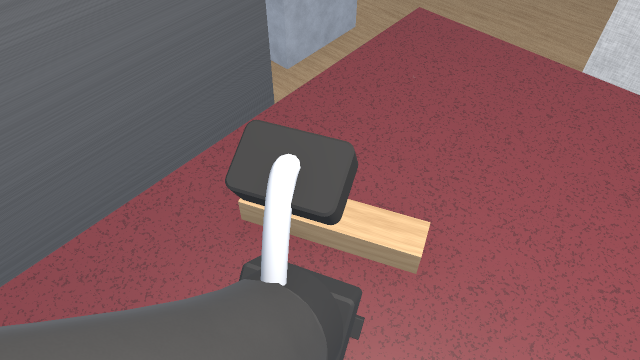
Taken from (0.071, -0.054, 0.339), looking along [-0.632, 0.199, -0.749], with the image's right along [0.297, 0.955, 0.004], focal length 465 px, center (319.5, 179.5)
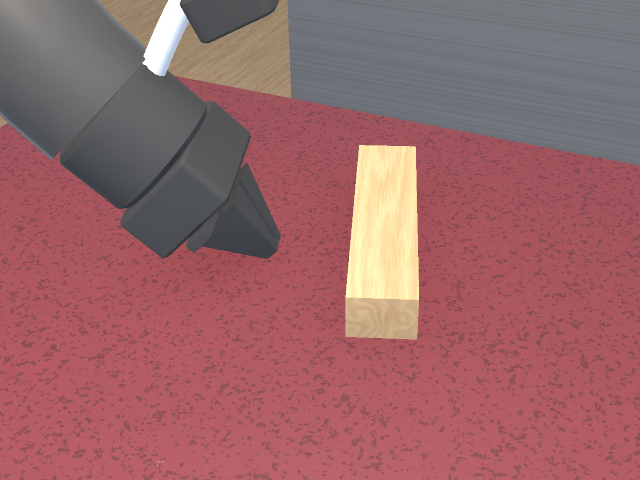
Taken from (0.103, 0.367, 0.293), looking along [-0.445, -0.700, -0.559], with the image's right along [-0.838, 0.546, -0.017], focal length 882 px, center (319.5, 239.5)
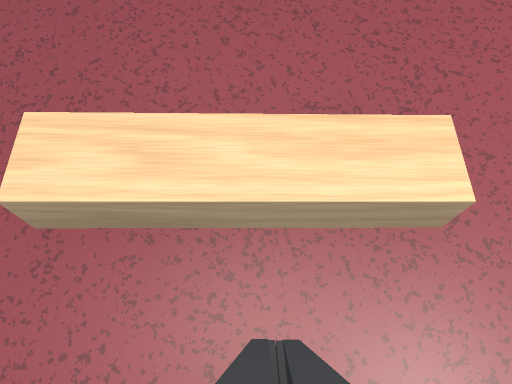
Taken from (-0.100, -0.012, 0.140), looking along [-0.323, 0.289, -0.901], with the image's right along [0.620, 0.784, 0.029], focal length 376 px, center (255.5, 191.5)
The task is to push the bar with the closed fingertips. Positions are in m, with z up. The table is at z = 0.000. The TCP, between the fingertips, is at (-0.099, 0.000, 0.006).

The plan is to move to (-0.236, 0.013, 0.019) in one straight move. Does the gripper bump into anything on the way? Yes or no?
Yes

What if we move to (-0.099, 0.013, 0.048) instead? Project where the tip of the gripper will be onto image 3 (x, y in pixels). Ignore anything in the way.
(329, 302)
